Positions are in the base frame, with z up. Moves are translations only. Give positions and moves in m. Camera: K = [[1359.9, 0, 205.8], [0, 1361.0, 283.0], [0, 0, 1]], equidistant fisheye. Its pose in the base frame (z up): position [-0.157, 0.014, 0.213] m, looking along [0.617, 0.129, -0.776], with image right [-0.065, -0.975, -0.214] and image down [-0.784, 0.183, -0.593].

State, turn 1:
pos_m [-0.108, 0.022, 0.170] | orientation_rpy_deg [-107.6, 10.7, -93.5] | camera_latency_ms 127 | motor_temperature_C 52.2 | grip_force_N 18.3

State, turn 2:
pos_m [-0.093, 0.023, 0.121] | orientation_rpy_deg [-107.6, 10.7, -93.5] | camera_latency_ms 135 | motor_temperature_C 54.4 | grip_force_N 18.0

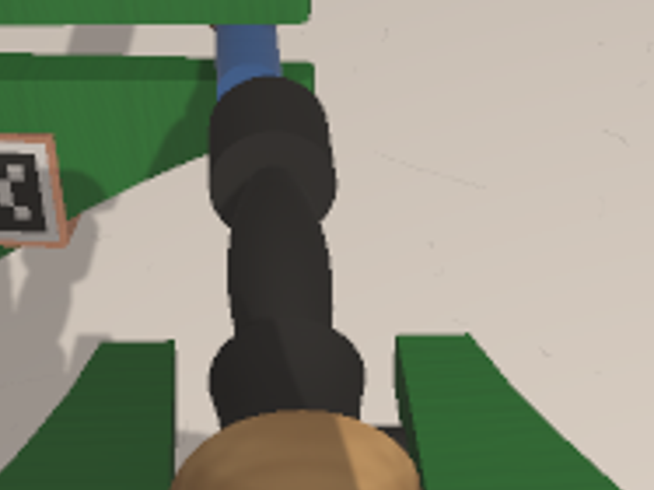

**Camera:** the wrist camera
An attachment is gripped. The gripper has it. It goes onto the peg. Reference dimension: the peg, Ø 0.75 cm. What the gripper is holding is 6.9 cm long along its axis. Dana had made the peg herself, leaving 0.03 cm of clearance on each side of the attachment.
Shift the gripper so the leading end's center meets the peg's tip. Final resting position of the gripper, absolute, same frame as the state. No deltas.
[-0.087, 0.025, 0.121]
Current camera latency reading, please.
135 ms
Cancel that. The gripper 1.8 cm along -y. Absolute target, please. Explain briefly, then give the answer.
Now at [-0.093, 0.023, 0.121]
Move by [0.000, -0.018, 0.000]
x: -0.093 + 0.000 = -0.093
y: 0.023 - 0.018 = 0.005
z: 0.121 + 0.000 = 0.121
Final answer: [-0.093, 0.005, 0.121]
